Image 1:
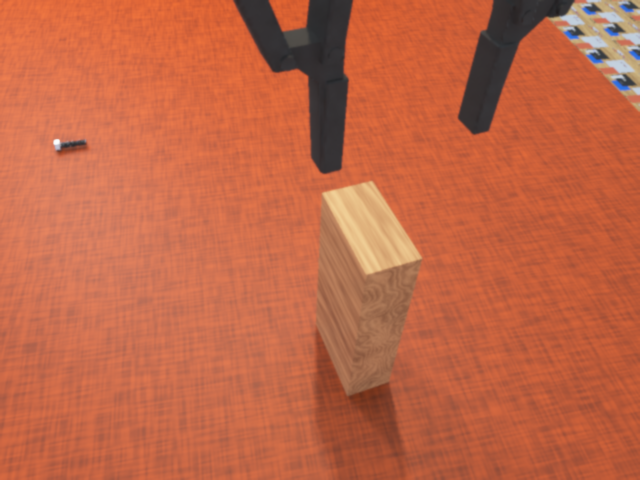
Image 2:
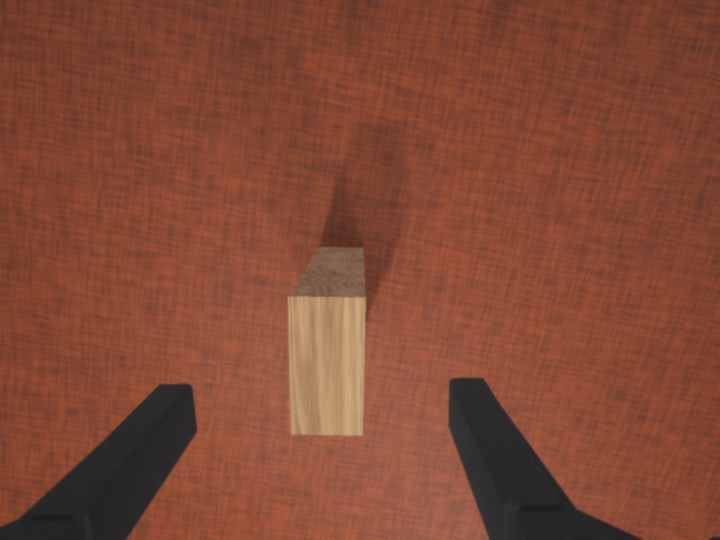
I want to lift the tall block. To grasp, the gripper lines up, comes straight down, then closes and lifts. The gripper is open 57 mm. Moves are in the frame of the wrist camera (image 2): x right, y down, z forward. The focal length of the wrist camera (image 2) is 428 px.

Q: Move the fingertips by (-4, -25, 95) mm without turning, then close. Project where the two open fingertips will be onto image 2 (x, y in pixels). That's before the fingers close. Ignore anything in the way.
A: (267, 283) and (394, 280)

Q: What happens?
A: It's held firmly, and lifts cleanly.

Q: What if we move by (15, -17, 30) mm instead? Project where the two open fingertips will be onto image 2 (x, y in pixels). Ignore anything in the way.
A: (286, 319) and (478, 315)
